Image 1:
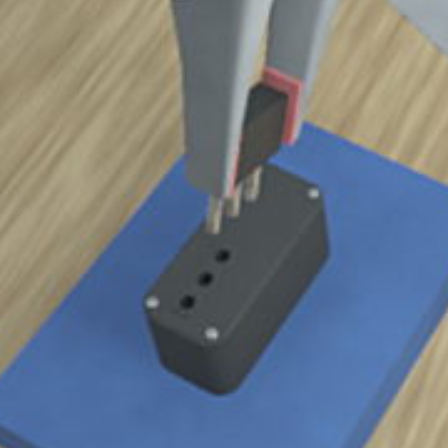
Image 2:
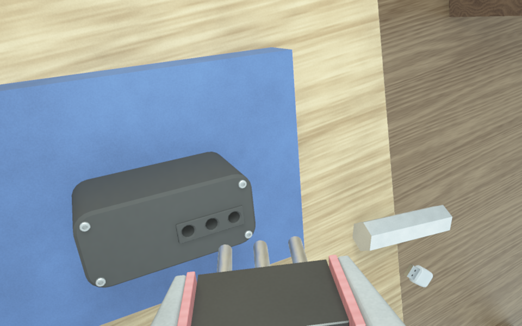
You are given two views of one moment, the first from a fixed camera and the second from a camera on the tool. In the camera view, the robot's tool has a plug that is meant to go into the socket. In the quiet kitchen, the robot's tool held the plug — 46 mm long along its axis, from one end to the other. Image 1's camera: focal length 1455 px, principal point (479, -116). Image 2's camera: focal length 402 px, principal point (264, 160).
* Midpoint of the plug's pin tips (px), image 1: (231, 212)
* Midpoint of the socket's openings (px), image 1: (204, 277)
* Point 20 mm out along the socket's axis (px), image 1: (197, 250)
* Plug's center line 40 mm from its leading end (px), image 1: (243, 124)
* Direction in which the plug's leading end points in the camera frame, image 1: [-0.18, 0.89, 0.42]
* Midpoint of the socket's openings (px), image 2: (212, 224)
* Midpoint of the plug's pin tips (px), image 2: (260, 246)
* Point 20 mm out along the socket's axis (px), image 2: (225, 243)
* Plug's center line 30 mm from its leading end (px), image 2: (266, 305)
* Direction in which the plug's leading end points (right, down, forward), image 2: [-0.07, -0.34, 0.94]
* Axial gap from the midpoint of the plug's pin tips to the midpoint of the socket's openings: 62 mm
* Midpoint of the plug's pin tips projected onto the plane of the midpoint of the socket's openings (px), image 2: (205, 184)
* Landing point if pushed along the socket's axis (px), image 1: (249, 301)
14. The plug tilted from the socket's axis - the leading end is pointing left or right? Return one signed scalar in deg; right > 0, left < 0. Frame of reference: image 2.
21.1
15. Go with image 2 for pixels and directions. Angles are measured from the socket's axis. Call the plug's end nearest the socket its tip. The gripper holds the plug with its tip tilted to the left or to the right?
The tip is tilted to the right.
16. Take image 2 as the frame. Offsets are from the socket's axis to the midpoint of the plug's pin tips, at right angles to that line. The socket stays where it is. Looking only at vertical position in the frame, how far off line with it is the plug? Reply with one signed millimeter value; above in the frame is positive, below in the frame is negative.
+22 mm
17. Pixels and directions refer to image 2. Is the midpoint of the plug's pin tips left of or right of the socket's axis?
Left
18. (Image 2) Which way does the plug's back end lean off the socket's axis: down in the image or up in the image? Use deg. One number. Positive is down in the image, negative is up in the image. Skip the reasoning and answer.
1.1
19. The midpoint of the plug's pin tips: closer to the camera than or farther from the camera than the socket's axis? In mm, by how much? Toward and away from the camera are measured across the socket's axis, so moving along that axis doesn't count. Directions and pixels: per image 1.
Closer, 16 mm
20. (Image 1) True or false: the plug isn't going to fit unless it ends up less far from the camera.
False
